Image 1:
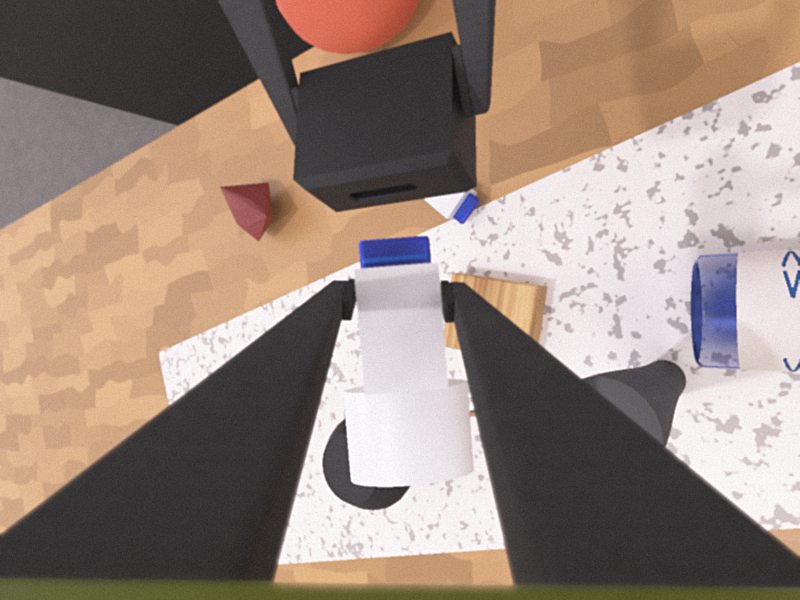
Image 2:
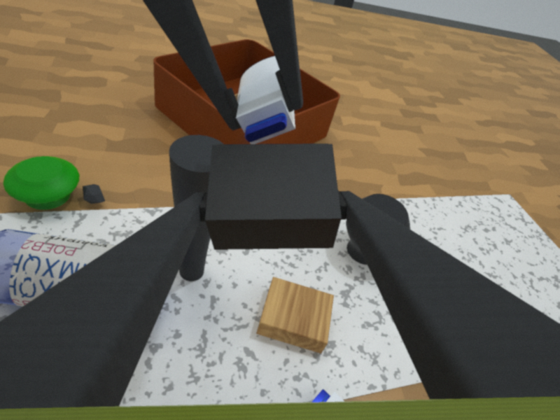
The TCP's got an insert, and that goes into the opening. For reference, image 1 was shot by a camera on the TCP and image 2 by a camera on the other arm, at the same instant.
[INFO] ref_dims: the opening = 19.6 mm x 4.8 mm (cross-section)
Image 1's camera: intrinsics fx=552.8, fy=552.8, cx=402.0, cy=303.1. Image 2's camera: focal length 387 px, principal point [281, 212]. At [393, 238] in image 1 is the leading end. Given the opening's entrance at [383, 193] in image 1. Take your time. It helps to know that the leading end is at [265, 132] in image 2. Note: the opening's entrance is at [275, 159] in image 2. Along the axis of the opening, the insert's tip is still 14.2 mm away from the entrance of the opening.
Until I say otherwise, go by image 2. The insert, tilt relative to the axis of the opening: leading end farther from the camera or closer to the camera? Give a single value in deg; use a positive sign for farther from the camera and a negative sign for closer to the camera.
-17
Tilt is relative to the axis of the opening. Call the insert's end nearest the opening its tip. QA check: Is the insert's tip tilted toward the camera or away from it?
The tip is tilted 17° toward the camera.
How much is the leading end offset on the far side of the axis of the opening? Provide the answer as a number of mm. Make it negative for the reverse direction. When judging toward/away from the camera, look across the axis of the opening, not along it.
-1.3
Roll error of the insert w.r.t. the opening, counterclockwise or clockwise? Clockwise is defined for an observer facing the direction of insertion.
clockwise
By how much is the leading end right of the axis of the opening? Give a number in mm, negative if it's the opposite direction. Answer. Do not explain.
-4.1
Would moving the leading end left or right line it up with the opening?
right
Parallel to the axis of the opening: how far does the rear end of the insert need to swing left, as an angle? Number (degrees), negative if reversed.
1
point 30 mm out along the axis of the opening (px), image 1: [380, 298]
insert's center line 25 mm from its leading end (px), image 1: [401, 331]
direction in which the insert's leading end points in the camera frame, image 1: [-0.08, -1.00, -0.05]
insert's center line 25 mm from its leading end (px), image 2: [266, 105]
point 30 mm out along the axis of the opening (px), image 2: [274, 108]
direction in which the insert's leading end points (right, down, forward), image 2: [0.01, 0.66, -0.75]
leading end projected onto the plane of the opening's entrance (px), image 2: [265, 157]
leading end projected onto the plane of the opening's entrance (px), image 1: [394, 188]
